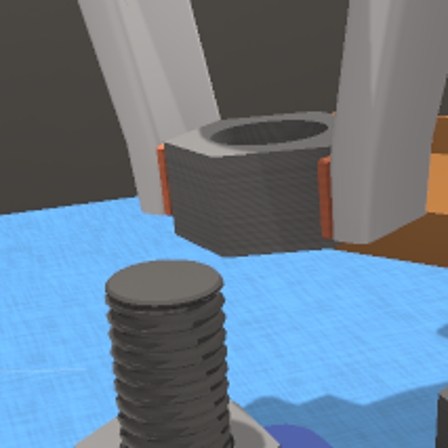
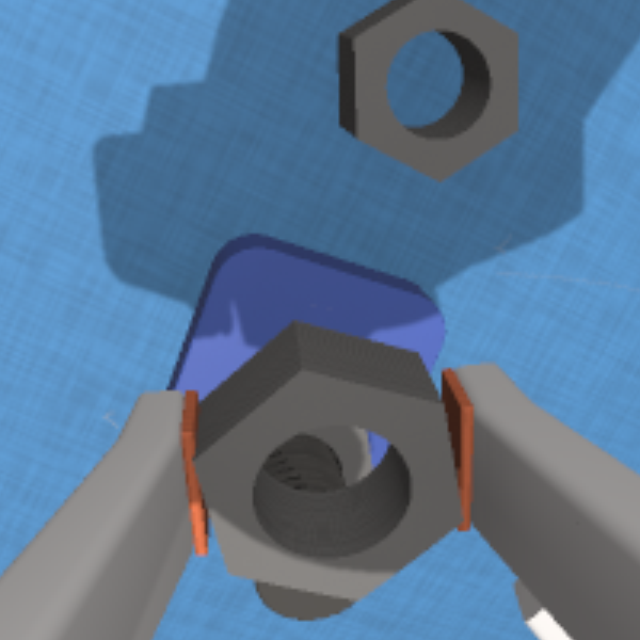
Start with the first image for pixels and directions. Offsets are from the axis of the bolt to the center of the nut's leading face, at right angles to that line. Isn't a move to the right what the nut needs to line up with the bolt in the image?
No
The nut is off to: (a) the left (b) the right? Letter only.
b
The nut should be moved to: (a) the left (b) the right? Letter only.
a
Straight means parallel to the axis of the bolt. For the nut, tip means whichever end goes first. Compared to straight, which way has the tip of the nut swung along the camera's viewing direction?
Toward the camera
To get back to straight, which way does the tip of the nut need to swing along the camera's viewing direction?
Away from the camera
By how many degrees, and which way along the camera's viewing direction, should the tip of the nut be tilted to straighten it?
3° away from the camera
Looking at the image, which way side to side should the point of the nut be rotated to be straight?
Left
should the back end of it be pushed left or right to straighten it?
right
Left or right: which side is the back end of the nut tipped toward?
Left
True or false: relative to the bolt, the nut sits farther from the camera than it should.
True
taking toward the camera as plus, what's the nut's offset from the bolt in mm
-23.2 mm
